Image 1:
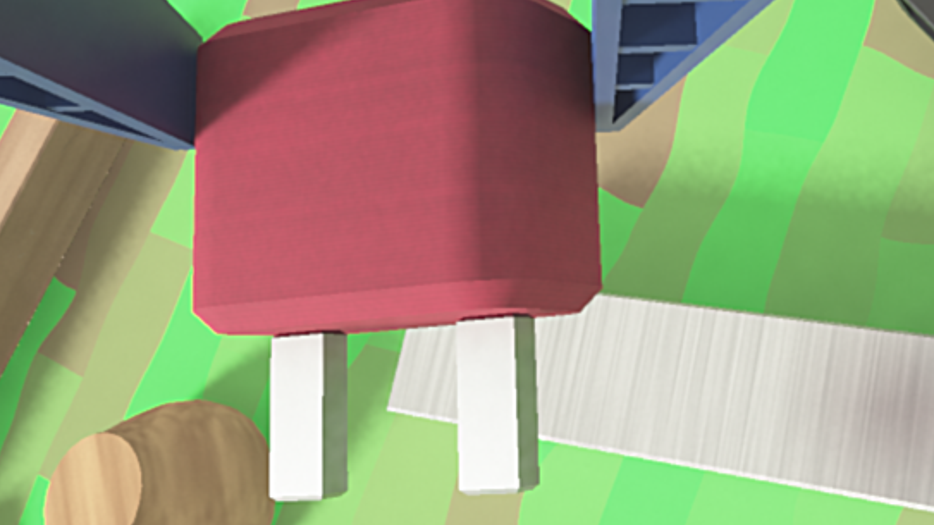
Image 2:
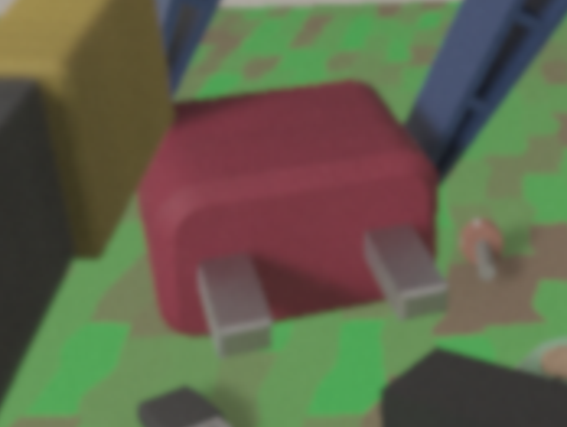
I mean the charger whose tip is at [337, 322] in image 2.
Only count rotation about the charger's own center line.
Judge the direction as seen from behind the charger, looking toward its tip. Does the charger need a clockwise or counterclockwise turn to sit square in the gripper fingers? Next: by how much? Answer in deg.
counterclockwise, 27°

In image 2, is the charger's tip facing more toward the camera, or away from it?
toward

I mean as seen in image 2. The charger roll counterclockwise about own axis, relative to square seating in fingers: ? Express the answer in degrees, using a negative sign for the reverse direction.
27
